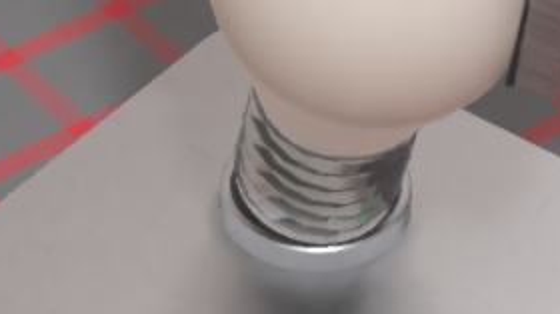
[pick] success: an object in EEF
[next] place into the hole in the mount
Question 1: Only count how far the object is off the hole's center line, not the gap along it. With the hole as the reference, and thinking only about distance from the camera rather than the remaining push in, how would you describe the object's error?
Closer to the camera than the target
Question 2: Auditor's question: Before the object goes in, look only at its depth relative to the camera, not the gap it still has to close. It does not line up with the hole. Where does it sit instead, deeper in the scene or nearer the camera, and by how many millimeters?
Nearer the camera, 4 mm
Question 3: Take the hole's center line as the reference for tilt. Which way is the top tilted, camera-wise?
Toward the camera.
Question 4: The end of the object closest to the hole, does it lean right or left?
It leans left.
